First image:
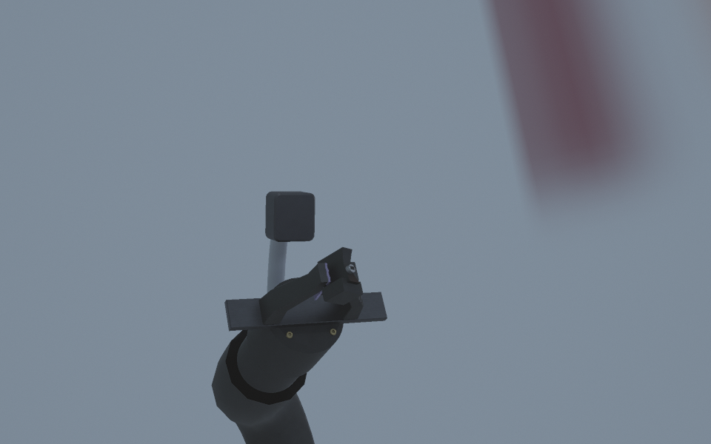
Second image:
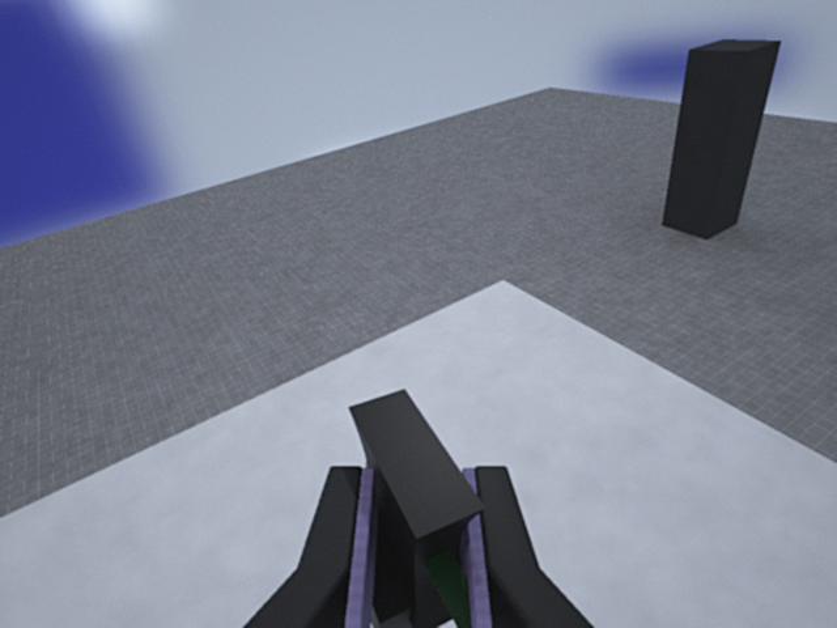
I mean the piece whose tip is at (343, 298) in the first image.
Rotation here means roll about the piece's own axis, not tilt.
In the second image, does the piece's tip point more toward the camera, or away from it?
away

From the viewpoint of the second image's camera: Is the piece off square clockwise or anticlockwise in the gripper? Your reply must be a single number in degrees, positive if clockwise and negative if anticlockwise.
-26

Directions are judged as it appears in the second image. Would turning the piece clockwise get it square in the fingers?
yes

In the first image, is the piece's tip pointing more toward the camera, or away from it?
toward

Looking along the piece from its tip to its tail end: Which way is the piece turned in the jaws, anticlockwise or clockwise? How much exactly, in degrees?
clockwise, 26 degrees
